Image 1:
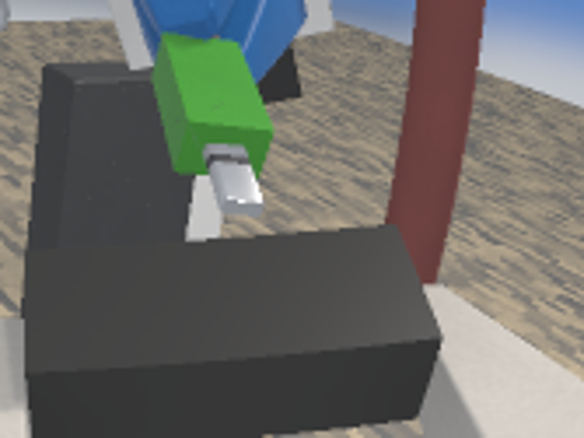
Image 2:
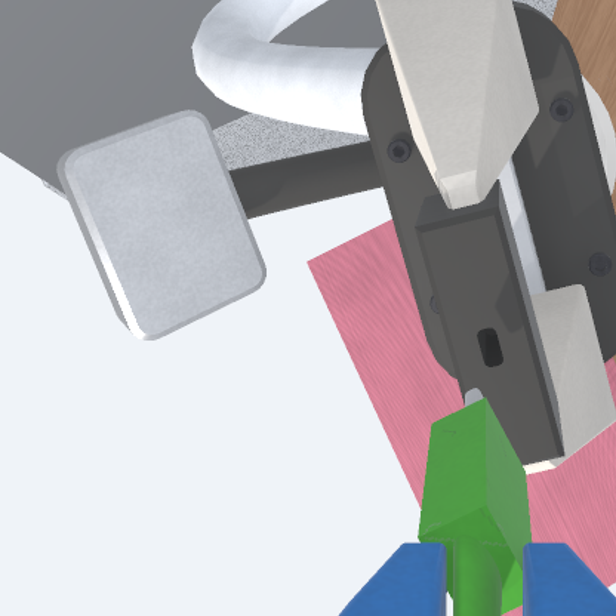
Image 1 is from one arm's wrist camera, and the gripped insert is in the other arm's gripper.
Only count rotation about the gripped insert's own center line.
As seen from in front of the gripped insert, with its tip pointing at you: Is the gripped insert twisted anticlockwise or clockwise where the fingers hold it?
Clockwise
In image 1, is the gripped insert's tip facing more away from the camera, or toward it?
Toward
